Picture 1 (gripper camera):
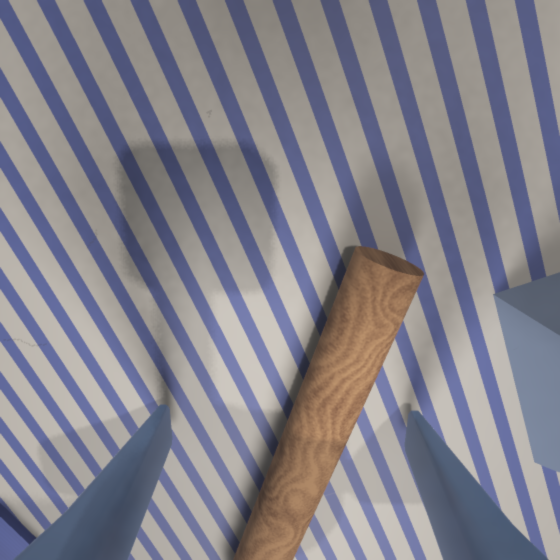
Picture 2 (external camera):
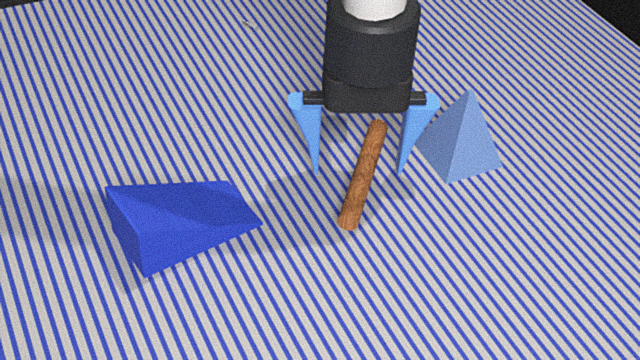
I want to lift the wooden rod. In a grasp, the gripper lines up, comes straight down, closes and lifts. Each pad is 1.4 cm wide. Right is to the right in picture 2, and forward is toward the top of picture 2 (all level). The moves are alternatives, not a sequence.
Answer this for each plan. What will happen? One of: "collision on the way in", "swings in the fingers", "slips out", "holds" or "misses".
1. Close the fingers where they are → holds
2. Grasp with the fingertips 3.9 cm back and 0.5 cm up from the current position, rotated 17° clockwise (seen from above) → holds
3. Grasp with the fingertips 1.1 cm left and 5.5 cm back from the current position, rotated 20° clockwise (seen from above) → holds
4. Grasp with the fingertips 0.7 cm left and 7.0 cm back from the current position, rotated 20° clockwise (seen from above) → holds
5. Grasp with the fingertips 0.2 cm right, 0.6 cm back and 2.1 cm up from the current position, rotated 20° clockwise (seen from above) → misses
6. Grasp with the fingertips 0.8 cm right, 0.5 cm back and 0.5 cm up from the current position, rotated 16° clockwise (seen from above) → holds
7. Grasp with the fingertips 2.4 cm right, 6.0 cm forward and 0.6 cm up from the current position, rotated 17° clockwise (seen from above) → misses
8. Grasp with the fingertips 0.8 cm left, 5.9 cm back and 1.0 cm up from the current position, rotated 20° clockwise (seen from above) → slips out
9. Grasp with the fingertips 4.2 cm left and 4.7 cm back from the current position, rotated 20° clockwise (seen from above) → collision on the way in
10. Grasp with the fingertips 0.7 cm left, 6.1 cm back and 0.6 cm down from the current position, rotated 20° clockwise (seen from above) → collision on the way in
